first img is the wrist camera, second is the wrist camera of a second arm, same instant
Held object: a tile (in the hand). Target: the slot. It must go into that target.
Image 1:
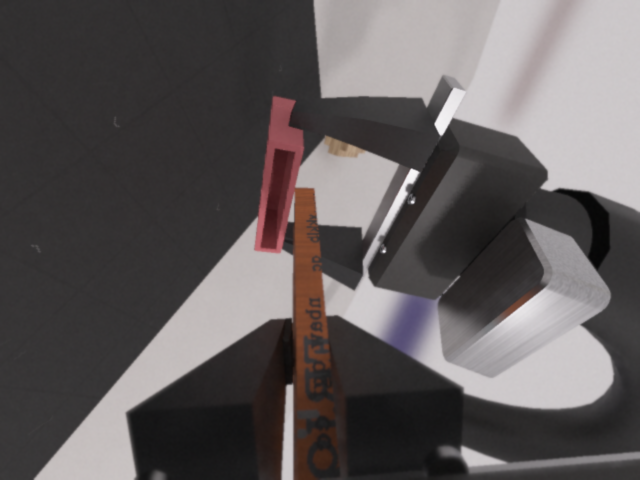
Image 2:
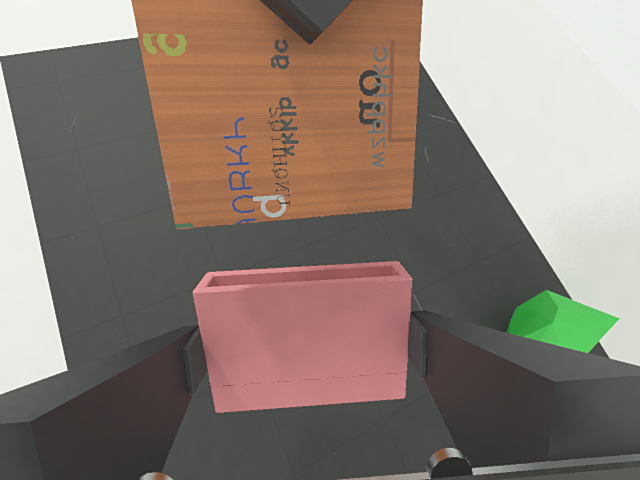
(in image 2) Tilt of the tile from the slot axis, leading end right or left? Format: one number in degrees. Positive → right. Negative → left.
0

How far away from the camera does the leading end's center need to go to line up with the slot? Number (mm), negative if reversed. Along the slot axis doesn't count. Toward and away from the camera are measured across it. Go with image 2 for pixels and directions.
12

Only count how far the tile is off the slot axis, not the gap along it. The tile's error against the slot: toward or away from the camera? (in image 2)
Toward

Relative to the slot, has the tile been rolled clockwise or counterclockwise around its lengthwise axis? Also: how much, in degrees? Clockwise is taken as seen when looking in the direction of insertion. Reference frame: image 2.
9 degrees counterclockwise

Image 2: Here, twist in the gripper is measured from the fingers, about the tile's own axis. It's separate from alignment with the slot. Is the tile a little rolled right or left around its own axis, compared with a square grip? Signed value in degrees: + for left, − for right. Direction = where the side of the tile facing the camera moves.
5

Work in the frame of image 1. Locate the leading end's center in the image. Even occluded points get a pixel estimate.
[301, 243]

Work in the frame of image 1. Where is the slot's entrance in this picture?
[275, 207]

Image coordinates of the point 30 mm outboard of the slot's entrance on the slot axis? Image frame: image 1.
[272, 256]

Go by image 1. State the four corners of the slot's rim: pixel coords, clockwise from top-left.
[274, 148], [295, 152], [275, 249], [260, 248]

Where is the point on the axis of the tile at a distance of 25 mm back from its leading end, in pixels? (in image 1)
[303, 294]

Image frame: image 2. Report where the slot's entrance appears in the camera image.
[303, 275]

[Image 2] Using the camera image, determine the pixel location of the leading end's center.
[300, 215]

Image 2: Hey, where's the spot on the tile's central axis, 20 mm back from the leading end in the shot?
[295, 130]

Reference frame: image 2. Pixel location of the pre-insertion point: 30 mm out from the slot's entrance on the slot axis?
[297, 176]

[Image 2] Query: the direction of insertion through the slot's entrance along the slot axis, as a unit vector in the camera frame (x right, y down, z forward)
[0.04, 0.95, 0.31]

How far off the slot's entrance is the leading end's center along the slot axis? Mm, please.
22 mm

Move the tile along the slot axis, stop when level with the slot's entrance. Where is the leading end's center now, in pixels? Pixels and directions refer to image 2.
[305, 292]

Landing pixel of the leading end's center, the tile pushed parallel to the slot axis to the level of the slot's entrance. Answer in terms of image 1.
[300, 209]
